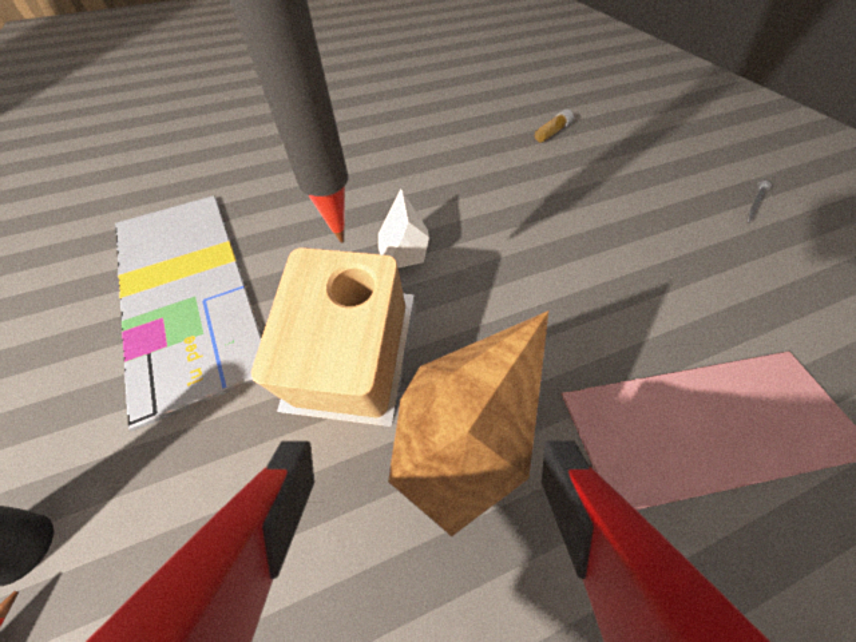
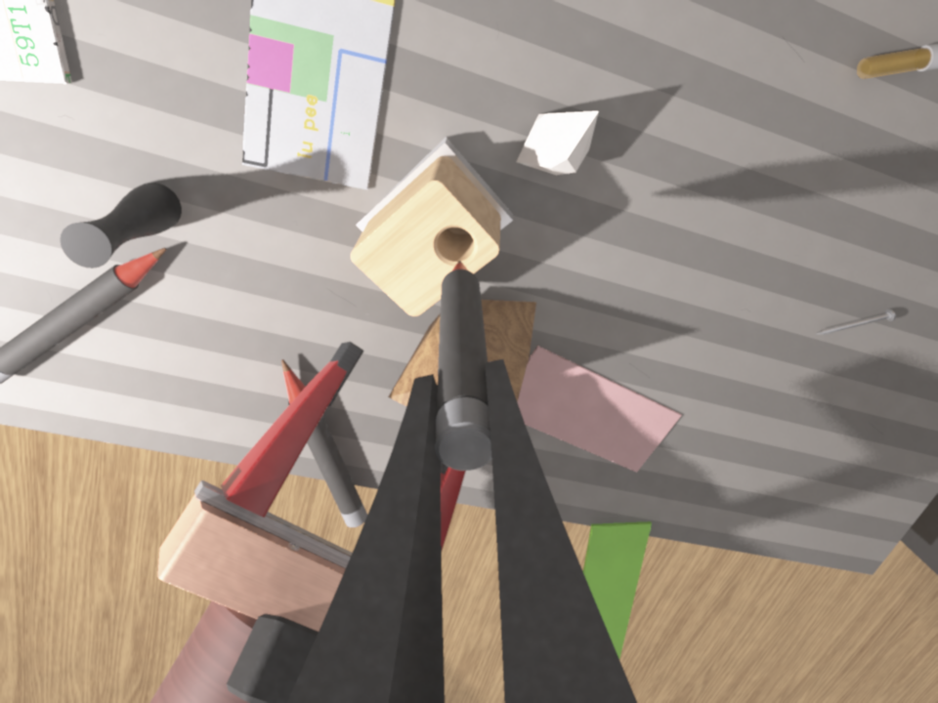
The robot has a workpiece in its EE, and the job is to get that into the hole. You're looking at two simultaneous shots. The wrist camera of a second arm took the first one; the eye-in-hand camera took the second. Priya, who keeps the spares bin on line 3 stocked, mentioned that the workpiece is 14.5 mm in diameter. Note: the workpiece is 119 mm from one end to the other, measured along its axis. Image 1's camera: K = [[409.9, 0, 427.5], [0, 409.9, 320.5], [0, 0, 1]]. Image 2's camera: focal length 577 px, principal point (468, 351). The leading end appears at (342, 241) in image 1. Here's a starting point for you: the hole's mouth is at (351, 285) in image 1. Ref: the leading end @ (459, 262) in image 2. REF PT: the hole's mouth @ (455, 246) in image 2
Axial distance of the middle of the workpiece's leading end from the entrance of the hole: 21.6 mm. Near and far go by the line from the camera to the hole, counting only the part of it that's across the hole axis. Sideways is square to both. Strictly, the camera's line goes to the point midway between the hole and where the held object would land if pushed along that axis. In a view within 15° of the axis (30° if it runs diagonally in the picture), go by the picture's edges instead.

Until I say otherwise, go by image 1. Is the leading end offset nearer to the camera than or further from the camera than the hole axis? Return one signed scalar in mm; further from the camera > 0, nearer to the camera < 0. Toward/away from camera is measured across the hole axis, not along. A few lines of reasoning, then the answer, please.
Image 1: leading end at (342, 241), hole at (351, 285)
Image 2: leading end at (459, 262), hole at (455, 246)
Let g be the gap along the axis, d the offset away from image 1's camera, and s the offset to the right in image 1
s ≈ 2.7 mm
In image 1 it looks 14.7 mm out along the axis: 0.54 g + 0.84 d - 0.01 s = 14.7
In image 2 it looks 6.0 mm out along the axis: 0.42 g - 0.9 d + 0.09 s = 6.0
Solving: g = 21.6 mm, d = 3.7 mm
So: +3.7
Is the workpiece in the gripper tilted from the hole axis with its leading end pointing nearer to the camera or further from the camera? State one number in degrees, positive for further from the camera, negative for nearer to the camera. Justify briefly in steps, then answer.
If it were straight, the workpiece would be seen about 39° from end-on
It's seen about 45° from end-on
Its back end leans 45 - 39 = 6° further from the camera, so its leading end points nearer to the camera
So: -6
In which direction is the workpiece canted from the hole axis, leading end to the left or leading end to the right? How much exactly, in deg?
4° left
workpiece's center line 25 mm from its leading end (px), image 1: (323, 181)
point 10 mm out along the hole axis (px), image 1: (345, 271)
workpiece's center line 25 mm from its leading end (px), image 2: (460, 286)
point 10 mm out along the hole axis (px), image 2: (453, 255)
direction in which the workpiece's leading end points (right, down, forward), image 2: [-0.03, -0.50, 0.87]
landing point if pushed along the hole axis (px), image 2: (463, 240)
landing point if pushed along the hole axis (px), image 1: (355, 274)
